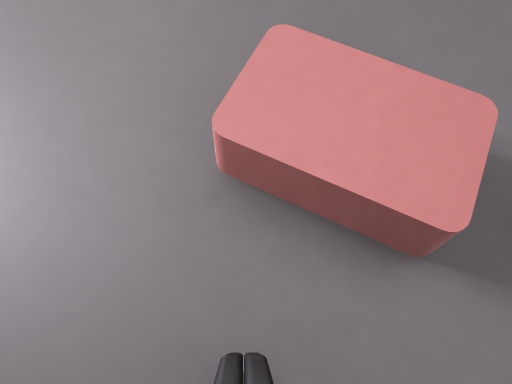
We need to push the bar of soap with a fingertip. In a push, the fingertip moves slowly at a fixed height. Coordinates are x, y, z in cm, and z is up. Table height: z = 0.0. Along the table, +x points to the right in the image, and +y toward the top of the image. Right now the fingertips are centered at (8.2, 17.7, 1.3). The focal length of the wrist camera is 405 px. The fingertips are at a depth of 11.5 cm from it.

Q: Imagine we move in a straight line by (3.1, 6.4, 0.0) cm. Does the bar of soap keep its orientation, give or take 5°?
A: Yes

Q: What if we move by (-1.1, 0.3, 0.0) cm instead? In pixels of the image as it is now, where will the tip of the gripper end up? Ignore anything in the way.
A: (204, 350)

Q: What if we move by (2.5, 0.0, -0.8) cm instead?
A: (324, 364)
